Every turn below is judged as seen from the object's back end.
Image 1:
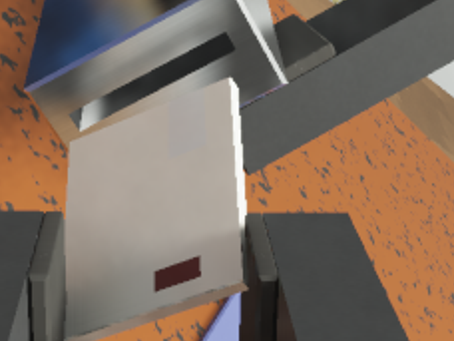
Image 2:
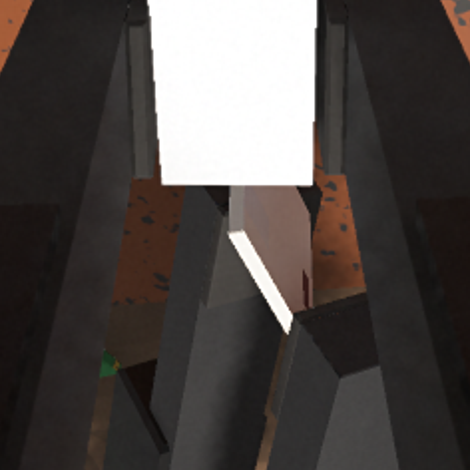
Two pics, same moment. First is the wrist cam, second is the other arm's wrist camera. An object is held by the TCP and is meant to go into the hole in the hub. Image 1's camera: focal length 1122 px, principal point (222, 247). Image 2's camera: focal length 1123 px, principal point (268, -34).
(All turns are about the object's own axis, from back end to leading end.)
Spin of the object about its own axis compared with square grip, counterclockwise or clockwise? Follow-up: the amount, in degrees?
Counterclockwise, 30.1°

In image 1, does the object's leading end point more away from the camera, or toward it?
Away

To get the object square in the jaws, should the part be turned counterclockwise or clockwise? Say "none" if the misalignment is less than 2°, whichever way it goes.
Clockwise
